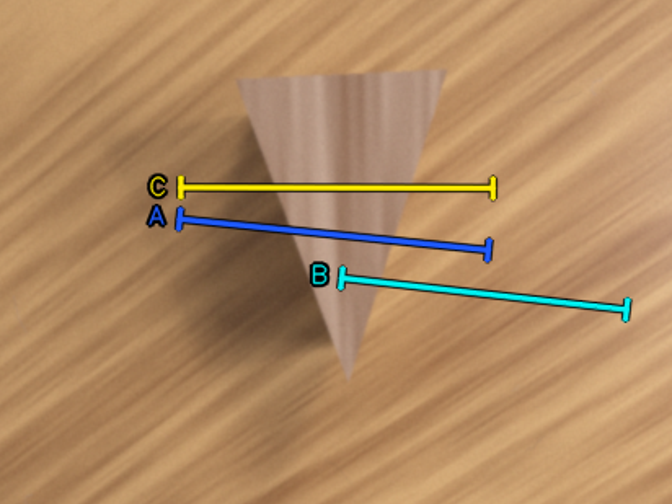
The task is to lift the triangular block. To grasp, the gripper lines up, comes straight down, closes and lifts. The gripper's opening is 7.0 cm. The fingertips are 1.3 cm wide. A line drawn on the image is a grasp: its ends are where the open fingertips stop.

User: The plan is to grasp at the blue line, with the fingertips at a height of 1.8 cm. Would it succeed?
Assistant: Yes.
